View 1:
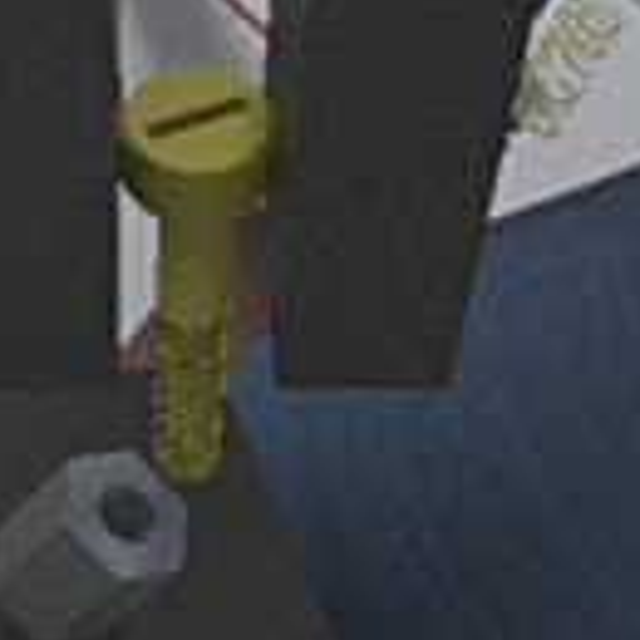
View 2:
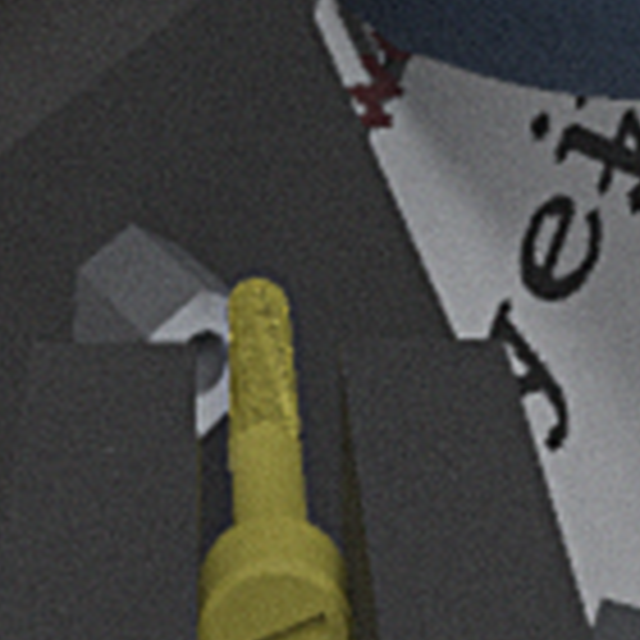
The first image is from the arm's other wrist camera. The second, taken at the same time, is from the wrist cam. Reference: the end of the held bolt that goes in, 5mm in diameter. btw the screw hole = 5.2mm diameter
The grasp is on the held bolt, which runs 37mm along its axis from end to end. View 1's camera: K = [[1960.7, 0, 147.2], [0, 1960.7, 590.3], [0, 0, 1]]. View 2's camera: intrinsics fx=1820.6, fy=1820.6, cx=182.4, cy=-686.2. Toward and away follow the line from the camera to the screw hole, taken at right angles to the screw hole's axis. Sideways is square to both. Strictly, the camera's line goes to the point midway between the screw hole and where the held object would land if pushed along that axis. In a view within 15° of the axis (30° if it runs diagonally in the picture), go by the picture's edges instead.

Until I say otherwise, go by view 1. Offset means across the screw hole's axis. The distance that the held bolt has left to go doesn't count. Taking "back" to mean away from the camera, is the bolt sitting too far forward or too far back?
too far back
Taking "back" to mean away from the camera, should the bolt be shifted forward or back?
forward
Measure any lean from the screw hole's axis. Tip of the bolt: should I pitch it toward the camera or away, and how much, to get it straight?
Toward, 20°
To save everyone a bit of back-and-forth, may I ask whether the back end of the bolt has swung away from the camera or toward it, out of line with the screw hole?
Toward
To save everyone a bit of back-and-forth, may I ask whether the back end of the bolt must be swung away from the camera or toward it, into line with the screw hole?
Away
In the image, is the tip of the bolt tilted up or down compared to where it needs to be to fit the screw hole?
down
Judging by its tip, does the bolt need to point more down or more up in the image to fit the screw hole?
up
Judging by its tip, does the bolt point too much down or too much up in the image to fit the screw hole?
down
